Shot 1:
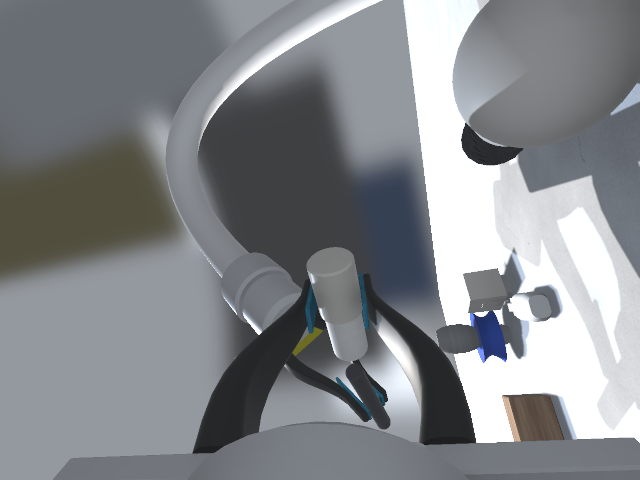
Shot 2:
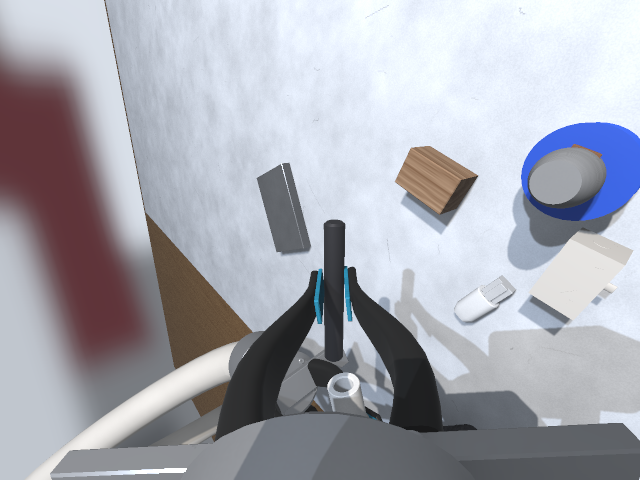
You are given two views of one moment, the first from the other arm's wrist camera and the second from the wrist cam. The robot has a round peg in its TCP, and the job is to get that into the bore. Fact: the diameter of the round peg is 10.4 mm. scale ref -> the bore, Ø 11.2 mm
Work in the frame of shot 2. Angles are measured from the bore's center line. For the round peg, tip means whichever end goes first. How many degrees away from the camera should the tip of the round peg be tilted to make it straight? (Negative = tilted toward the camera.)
-3°
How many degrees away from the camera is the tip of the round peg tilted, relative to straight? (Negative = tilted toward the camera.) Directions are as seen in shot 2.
3°
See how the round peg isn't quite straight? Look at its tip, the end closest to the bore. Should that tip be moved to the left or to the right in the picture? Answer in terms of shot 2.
Right
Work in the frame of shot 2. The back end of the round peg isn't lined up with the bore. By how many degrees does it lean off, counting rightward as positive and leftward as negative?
+11°
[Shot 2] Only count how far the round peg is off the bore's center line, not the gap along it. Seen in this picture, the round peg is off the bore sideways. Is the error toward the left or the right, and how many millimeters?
Toward the left, 2.0 mm
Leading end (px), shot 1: [353, 370]
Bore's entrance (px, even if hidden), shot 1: [350, 346]
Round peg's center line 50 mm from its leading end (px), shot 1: [374, 406]
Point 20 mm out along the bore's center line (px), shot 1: [356, 369]
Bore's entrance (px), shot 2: [343, 383]
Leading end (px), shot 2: [333, 357]
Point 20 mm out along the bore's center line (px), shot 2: [336, 355]
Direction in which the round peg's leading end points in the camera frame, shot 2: [0.01, 0.95, 0.32]
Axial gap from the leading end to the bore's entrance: 18.7 mm
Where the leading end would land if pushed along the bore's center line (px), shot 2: [339, 383]
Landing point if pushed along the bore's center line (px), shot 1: [348, 349]
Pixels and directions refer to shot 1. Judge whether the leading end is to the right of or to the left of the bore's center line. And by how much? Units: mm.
Left, 1.6 mm
